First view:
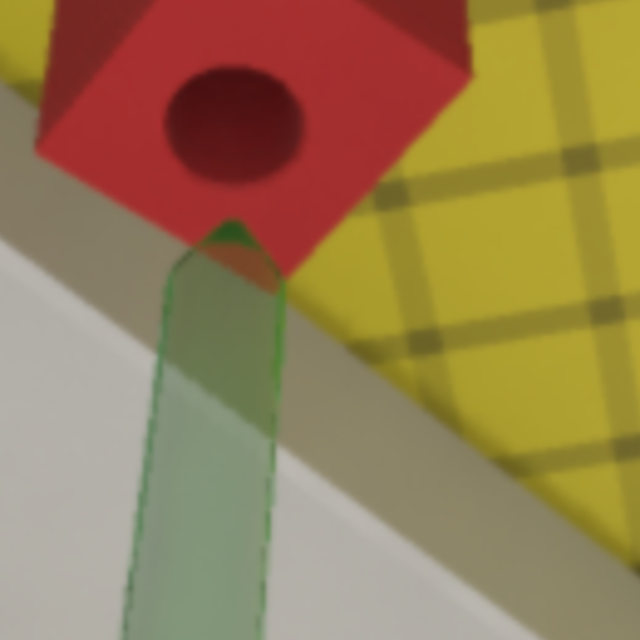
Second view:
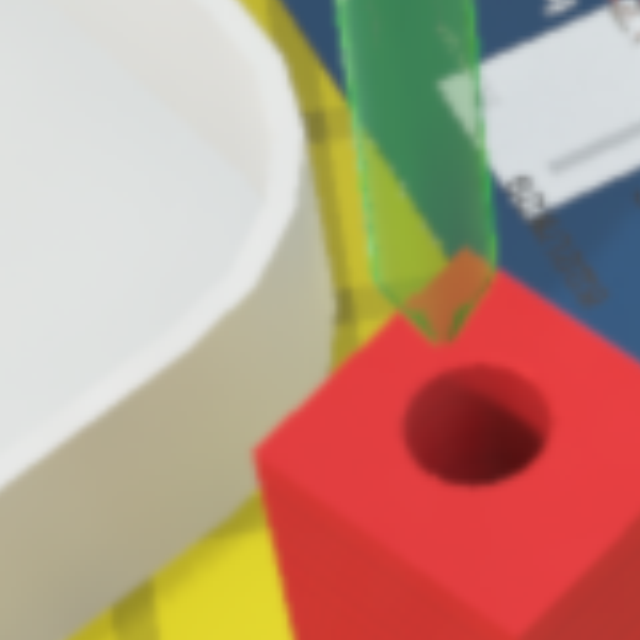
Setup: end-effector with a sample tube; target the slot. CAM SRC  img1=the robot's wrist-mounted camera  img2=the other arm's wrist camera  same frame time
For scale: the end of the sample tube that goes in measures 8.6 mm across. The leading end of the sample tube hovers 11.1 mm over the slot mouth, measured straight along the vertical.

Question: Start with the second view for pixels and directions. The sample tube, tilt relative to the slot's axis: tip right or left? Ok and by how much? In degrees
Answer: 1 degree left
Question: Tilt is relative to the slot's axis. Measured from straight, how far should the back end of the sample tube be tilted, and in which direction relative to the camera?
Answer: 2°, toward the camera
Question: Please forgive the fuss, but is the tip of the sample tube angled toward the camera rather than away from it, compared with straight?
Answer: Yes
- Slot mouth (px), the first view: (233, 128)
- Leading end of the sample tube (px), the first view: (232, 230)
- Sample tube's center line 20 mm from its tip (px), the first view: (215, 400)
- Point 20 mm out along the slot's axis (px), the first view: (227, 287)
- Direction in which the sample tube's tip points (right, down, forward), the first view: [0.06, -0.66, 0.75]
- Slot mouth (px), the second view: (476, 421)
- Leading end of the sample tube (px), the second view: (441, 332)
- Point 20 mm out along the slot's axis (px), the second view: (452, 255)
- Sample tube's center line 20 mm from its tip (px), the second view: (421, 147)
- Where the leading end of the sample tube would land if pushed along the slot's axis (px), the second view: (455, 422)
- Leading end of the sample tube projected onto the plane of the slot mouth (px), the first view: (235, 145)
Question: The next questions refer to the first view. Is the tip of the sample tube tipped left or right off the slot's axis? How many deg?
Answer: 2 degrees right
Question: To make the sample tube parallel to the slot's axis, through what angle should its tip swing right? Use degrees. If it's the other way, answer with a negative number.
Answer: -2
